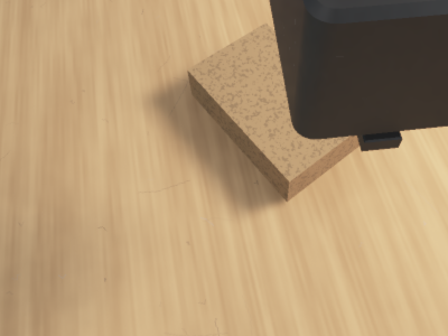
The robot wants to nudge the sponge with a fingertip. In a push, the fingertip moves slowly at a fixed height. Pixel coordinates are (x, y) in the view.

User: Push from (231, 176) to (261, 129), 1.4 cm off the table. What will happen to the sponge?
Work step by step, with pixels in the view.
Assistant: In the view, it goes mostly up.
The center of mass is at (275, 106).
The push's line passes through the center of mass.
Pushing up, through the center of mass, slides it with almost no turn.
Answer: It slides along with almost no turn.
